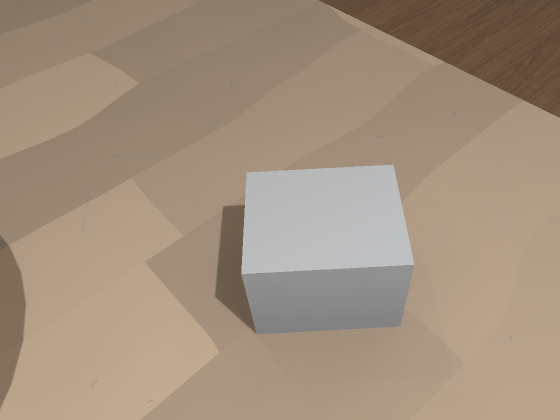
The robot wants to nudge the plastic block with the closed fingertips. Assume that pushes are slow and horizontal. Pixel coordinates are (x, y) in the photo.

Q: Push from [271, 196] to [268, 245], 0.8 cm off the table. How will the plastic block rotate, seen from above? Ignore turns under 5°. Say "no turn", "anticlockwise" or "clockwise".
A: anticlockwise
